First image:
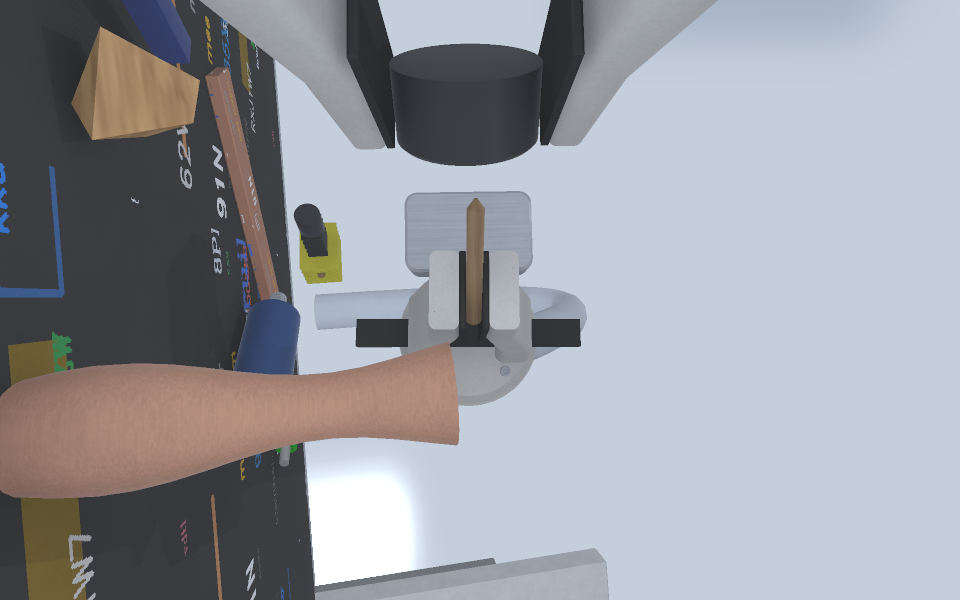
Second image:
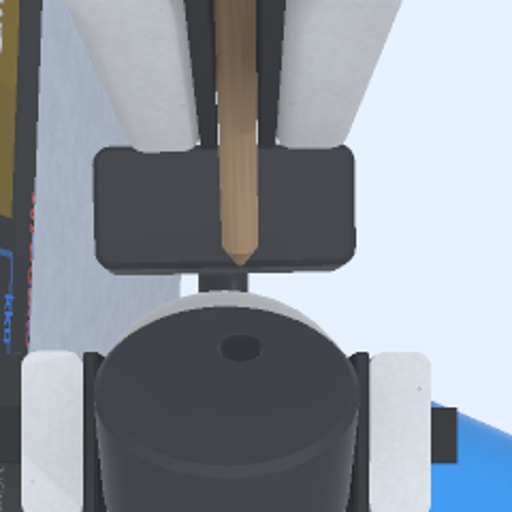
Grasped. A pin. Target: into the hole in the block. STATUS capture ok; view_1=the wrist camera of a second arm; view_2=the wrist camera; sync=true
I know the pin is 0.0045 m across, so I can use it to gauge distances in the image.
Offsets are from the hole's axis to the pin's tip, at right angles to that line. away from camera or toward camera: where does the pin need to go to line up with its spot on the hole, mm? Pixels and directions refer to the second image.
toward camera, 2.6 mm
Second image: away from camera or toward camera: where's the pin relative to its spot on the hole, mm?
away from camera, 2.6 mm
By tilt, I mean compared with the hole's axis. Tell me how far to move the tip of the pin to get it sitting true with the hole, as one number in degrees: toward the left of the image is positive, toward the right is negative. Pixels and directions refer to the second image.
2°
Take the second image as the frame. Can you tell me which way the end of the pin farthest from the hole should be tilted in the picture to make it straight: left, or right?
Right
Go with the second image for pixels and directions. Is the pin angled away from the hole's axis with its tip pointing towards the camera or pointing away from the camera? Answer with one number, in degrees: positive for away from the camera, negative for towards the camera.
-1
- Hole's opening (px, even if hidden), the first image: (475, 149)
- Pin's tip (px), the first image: (476, 198)
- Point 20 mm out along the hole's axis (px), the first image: (476, 225)
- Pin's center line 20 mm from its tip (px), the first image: (474, 268)
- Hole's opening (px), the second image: (240, 346)
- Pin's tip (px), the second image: (240, 263)
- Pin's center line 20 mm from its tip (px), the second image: (237, 112)
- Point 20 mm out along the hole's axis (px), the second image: (242, 212)
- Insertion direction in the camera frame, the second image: [-0.01, 0.74, 0.67]
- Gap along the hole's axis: 11.1 mm
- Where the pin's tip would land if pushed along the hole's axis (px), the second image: (239, 334)
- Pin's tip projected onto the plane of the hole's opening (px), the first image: (475, 154)
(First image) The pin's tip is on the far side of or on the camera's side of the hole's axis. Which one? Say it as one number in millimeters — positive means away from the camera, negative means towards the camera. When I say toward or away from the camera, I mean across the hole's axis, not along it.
-2.6
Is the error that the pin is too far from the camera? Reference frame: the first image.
No
